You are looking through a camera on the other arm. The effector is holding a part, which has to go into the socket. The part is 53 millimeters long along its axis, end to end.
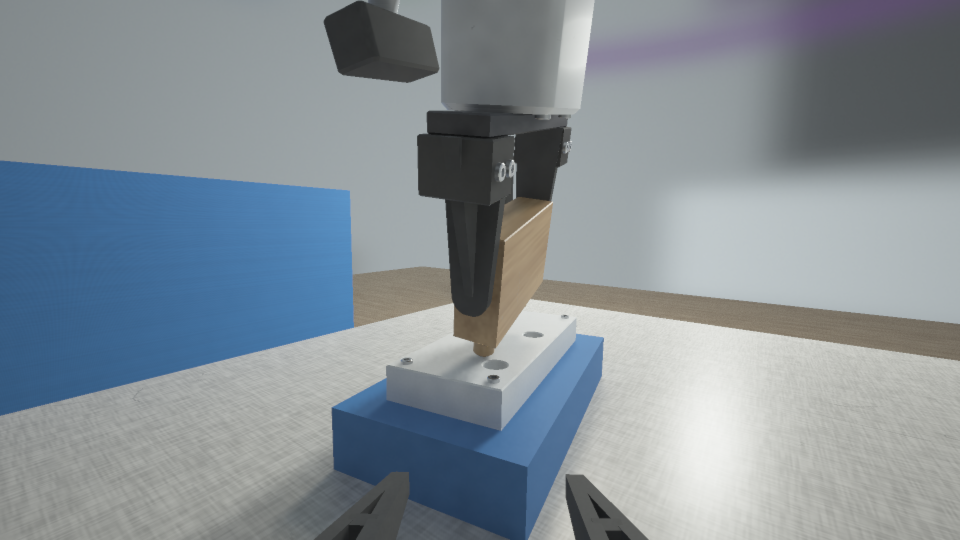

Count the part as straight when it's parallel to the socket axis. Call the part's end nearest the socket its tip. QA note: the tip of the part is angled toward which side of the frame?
Left

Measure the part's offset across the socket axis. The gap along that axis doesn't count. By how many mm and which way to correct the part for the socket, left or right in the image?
6.4 mm right

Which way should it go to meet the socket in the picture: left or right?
Right

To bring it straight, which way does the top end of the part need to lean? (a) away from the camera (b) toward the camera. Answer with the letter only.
a

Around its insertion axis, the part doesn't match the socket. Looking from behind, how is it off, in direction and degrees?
Counter-clockwise by 3°

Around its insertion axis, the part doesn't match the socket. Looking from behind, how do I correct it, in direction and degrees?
Clockwise by 3°

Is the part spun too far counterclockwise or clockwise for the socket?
Counterclockwise

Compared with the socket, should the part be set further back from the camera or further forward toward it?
Further forward

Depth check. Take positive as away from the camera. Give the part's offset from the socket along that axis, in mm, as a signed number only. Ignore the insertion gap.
+10.0

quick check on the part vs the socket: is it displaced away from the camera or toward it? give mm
away from the camera, 10.0 mm
